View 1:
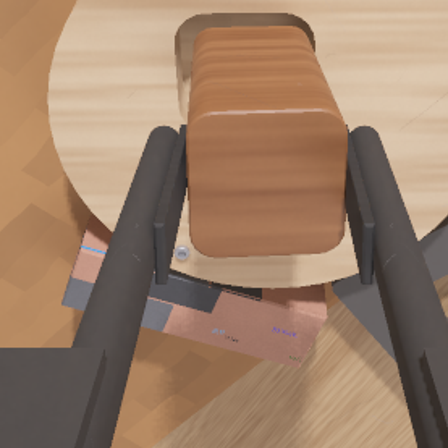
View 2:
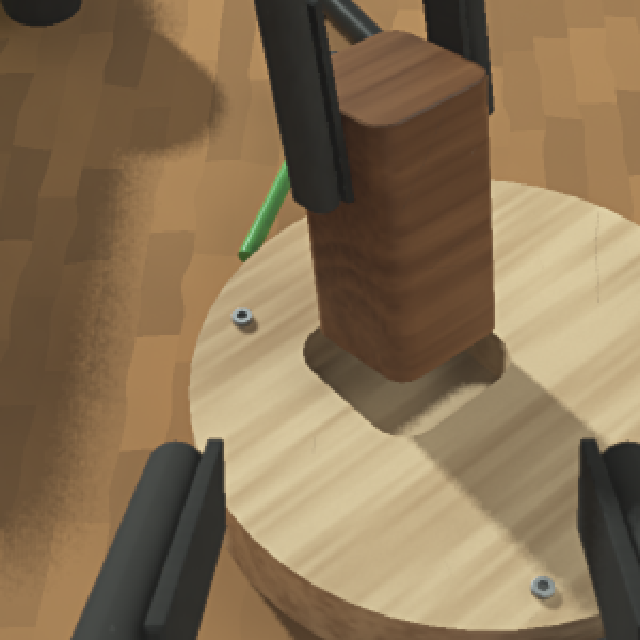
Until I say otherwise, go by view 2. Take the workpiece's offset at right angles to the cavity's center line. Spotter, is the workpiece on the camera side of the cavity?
No
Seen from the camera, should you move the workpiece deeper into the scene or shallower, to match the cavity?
Shallower
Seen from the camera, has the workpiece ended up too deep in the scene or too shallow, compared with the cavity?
Too deep
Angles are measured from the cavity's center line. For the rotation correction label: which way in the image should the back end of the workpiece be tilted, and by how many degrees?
Right, 5°
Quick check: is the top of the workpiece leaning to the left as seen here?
Yes.
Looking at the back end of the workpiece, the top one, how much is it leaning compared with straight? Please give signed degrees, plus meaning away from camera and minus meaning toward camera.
+11°
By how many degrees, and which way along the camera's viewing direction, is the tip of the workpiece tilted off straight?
11° toward the camera
